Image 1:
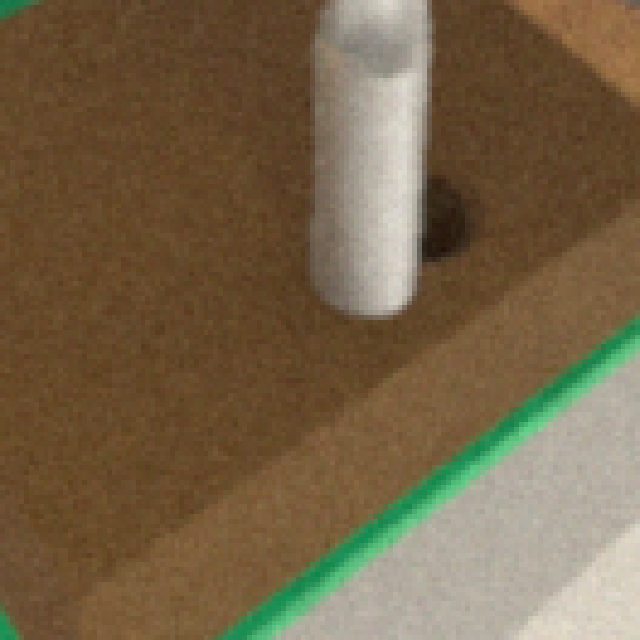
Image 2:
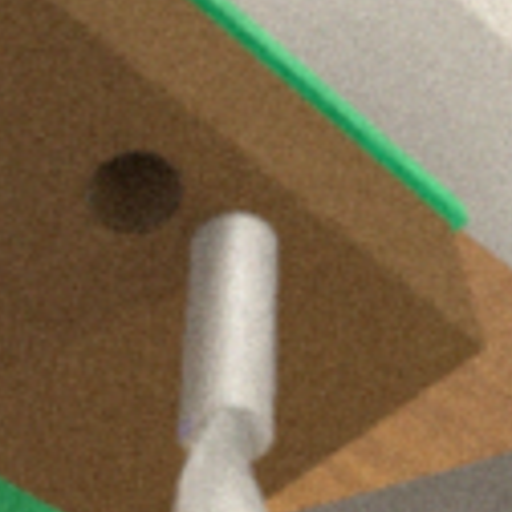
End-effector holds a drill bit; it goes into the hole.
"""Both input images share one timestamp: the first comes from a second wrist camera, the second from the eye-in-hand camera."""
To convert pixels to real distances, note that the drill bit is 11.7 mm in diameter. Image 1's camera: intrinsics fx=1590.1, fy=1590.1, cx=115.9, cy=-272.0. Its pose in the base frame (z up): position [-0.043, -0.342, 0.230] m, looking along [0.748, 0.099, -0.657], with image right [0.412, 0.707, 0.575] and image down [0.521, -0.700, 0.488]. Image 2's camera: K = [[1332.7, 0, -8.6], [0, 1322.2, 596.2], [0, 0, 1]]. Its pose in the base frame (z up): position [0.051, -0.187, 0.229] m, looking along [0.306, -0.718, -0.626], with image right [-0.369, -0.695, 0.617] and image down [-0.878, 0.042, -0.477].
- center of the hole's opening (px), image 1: [418, 208]
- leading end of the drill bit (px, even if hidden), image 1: [364, 282]
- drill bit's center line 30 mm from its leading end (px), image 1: [370, 87]
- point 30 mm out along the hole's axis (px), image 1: [449, 42]
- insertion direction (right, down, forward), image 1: [0.00, 0.80, 0.59]
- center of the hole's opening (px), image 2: [134, 199]
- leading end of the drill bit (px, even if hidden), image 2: [234, 241]
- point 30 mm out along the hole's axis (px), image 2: [142, 337]
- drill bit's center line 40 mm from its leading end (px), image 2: [224, 455]
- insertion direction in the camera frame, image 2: [0.04, -0.78, 0.63]
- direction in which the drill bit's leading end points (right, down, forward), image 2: [0.13, -0.82, 0.55]
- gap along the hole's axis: 2.9 mm
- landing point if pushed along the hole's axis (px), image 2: [232, 229]
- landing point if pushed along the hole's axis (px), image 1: [361, 296]
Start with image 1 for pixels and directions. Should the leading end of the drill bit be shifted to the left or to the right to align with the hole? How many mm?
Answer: right, 4.8 mm
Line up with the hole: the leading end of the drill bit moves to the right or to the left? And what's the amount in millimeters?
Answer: right, 4.8 mm
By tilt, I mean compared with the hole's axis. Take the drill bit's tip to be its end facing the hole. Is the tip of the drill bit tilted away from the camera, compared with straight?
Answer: No
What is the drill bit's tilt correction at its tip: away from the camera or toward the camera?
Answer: The tip needs 5.6° away from the camera.
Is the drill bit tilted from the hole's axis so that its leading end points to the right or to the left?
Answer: right
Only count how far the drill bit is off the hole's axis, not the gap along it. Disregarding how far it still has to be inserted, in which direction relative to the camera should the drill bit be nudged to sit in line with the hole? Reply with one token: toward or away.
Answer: away
